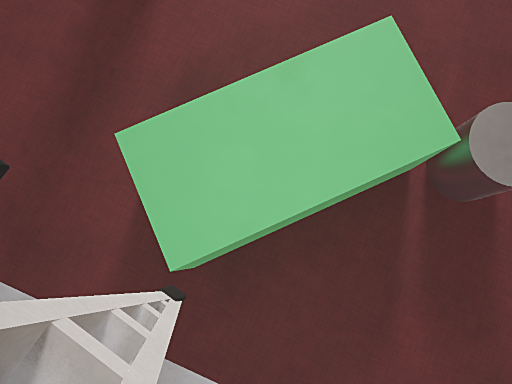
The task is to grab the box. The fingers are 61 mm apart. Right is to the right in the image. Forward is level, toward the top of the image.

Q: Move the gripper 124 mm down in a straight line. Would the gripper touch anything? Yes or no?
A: No
